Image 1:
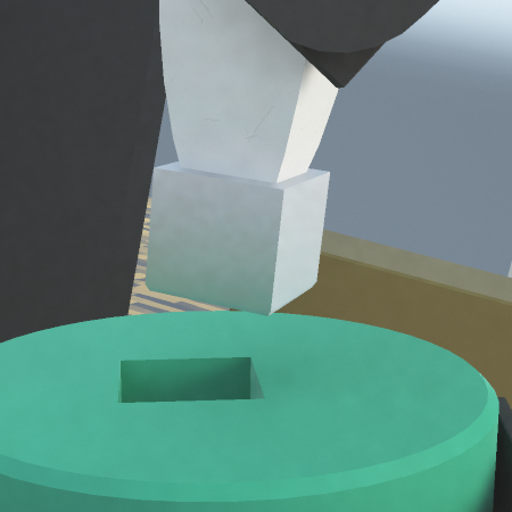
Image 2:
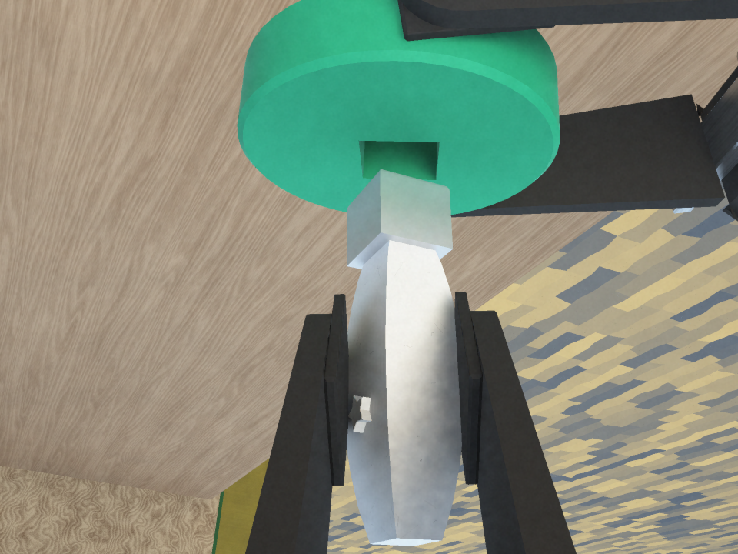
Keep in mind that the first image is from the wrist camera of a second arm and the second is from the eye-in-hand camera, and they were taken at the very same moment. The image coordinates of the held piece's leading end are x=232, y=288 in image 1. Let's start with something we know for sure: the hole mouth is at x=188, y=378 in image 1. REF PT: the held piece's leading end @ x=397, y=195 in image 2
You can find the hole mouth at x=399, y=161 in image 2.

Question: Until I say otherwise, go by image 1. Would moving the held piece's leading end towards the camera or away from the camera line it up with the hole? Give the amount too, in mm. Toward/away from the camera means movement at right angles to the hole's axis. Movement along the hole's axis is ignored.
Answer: 0 mm
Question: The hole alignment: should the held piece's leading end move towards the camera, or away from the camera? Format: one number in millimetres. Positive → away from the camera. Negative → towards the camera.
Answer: 0
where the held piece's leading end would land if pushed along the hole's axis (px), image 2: x=399, y=148
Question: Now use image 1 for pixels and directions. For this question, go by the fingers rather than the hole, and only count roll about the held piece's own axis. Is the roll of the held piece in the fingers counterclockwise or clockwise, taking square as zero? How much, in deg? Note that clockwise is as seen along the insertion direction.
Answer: 28° clockwise
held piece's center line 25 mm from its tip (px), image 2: x=399, y=308
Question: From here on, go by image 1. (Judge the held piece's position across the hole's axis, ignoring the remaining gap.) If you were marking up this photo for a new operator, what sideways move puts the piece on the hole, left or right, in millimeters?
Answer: Left, 5 mm
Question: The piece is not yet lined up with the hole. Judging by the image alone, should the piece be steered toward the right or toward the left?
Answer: Toward the left
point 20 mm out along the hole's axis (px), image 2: x=395, y=246
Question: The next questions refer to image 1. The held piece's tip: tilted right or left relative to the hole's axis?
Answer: left
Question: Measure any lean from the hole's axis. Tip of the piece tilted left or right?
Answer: Left
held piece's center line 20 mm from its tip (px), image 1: x=249, y=118
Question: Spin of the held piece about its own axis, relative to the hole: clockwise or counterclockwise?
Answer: clockwise
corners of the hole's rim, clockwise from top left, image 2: x=358, y=140, x=439, y=142, x=436, y=180, x=362, y=178
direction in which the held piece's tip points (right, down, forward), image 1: [-0.09, 0.95, 0.30]
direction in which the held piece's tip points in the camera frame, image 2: [0.00, -0.90, 0.43]
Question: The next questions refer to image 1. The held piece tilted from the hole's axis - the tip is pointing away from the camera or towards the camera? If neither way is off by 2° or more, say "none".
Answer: away
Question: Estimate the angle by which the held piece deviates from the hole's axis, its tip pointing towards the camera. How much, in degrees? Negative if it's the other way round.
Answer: -3
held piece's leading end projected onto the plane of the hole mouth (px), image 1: x=233, y=377
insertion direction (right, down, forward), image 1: [0.01, 0.97, 0.25]
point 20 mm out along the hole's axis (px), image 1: x=186, y=213
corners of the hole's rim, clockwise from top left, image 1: x=120, y=360, x=250, y=357, x=265, y=398, x=117, y=402
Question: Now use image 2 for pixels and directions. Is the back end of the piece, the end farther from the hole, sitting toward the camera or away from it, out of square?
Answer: Toward the camera
